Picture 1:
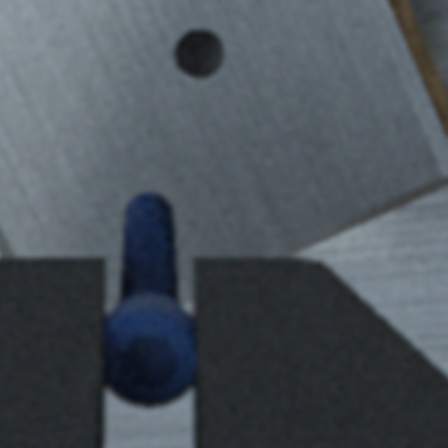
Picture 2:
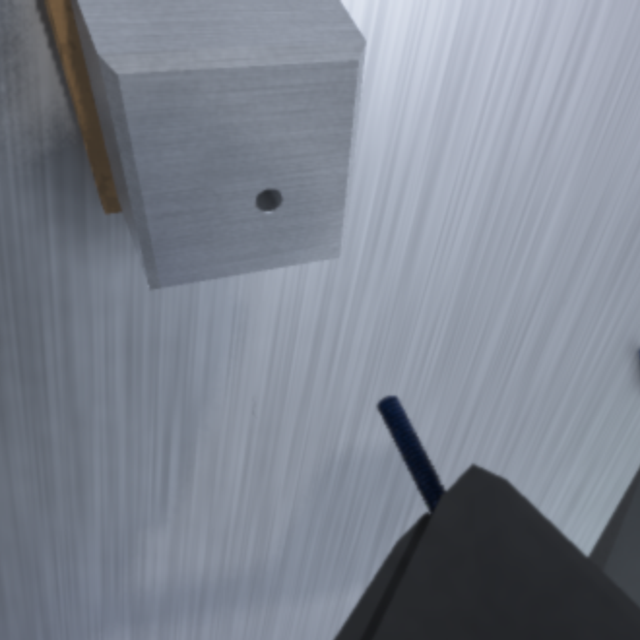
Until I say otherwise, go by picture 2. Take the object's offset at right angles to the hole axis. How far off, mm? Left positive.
-3 mm
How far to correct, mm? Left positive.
3 mm
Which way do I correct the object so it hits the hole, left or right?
left
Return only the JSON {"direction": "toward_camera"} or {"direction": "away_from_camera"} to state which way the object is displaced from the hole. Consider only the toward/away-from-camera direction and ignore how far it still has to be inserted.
{"direction": "toward_camera"}
